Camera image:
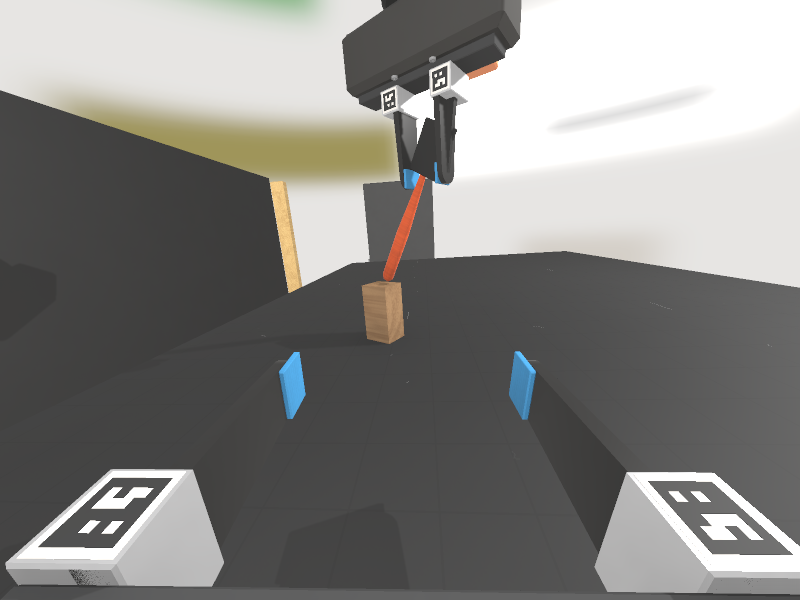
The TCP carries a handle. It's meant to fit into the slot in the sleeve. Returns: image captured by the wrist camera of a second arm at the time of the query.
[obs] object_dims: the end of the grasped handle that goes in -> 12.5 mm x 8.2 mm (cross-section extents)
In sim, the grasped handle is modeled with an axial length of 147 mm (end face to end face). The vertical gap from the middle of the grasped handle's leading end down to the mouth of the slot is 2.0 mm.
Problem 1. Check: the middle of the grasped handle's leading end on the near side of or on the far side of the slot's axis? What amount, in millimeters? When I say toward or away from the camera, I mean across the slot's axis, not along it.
Unclear from this view: probably between 3 mm to the near side and 20 mm to the far side. I'd look again from closer, or from another side.
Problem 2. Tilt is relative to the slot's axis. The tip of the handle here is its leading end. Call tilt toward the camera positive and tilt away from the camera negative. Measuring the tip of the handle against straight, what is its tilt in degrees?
-22°
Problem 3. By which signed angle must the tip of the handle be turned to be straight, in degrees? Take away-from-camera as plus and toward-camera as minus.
-22°
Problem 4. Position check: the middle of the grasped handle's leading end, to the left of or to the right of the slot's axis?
right
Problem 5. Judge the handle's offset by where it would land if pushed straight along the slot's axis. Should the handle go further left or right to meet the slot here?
left
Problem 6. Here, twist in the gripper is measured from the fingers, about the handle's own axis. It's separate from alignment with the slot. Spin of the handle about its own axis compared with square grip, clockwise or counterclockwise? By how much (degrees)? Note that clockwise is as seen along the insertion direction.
Hard to tell from this view: probably between 31° clockwise and 9° counterclockwise. A closer look or another angle would help.
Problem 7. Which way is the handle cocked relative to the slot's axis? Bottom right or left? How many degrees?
left, 20°
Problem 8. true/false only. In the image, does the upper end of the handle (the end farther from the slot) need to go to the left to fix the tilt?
true
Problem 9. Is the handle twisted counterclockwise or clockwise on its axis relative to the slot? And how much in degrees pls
Can't tell exactly from this view: somewhere between 8° clockwise and 32° counterclockwise. I'd look again from closer, or from another side.
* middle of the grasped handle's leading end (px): x=386, y=279
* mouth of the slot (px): x=381, y=284
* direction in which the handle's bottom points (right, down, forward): [-0.32, 0.78, 0.54]
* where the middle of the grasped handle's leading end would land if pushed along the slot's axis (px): x=386, y=281
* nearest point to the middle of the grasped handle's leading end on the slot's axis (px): x=381, y=282
